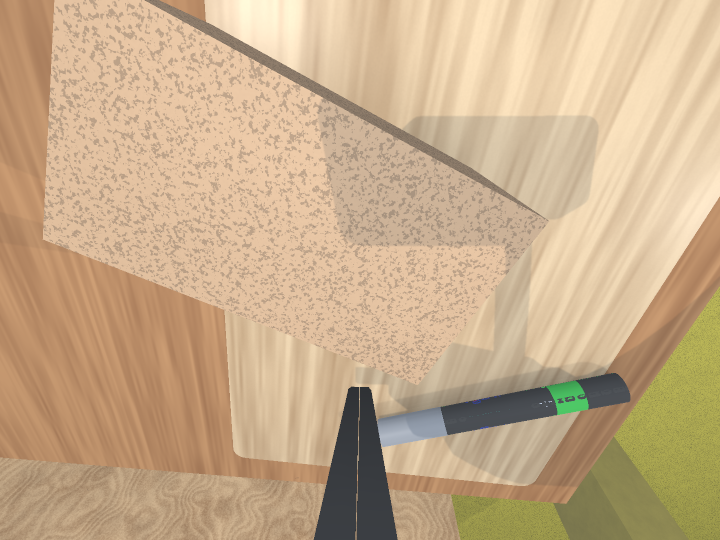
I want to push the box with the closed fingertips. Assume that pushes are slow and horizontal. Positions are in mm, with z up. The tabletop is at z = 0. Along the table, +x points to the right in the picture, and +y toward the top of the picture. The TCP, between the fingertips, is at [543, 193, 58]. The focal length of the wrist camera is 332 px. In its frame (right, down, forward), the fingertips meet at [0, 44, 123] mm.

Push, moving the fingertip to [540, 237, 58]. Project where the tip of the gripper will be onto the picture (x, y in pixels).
[348, 288]

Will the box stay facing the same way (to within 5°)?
No

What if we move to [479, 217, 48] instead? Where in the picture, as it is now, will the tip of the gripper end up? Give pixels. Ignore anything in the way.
[185, 318]

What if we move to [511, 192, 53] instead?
[276, 380]

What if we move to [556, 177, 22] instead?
[387, 356]

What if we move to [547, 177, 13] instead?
[368, 344]
